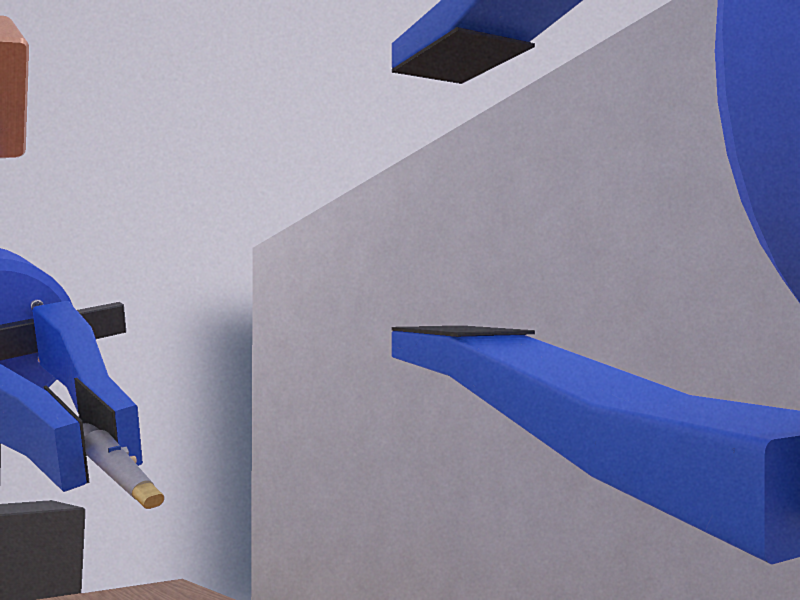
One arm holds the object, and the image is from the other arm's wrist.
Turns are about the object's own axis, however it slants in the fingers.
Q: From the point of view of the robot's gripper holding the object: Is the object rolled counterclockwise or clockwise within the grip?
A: counterclockwise
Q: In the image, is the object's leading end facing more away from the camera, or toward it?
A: toward
